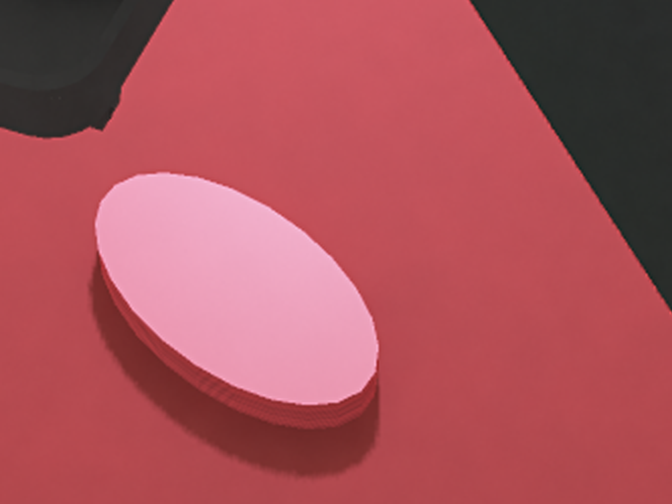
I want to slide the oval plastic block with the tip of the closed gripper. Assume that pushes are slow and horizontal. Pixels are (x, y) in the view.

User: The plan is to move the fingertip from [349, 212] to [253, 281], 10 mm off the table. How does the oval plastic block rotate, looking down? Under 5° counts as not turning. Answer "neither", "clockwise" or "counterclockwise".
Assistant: neither
